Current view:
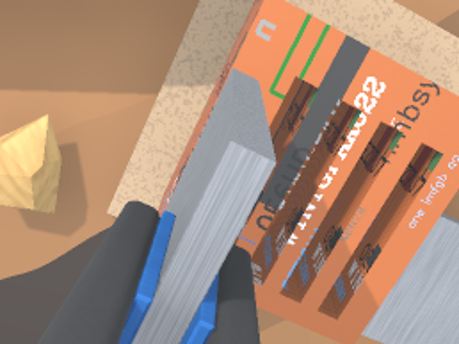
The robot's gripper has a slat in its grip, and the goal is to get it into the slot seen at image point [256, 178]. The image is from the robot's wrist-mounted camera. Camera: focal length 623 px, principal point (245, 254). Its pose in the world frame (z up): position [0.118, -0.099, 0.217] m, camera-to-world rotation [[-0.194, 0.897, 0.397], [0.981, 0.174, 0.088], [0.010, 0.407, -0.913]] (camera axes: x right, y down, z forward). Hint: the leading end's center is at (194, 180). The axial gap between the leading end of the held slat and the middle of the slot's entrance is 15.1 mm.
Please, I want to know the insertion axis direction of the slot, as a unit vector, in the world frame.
[0.00, 0.00, -1.00]
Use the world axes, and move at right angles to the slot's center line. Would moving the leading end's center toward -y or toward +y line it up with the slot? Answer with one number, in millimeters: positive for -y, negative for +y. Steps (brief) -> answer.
Move to the right ≈ 15.8 mm, along [-0.13, 0.99, 0.00]
Move away from the viewer ≈ 3.3 mm, along [0.99, 0.13, 0.00]
y: 15.8 × 0.99 + 3.3 × 0.13 = 16.1 mm
Final answer: -16.1
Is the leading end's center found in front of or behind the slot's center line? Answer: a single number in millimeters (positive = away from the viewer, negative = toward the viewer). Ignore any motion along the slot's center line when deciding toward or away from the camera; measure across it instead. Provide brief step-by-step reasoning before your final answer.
Leading end at (194, 180), slot at (256, 178)
Gap along the axis ≈ 15.1 mm
Pushed straight in, it lands at (197, 162)
Its miss has a component of 12.0 px toward the viewer
Scale that way ≈ 3.67 px/mm
Offset = 12.0 / 3.67 = 3.3 mm
Final answer: -3.3
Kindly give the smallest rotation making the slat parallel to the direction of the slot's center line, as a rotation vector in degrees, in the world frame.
[0, 0, 0]
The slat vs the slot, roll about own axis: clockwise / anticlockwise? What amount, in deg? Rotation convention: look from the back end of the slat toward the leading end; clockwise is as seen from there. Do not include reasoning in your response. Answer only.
0°
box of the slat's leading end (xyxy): [137, 67, 258, 277]
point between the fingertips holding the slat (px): (174, 260)
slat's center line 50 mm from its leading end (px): (176, 270)
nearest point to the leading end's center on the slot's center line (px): (258, 196)
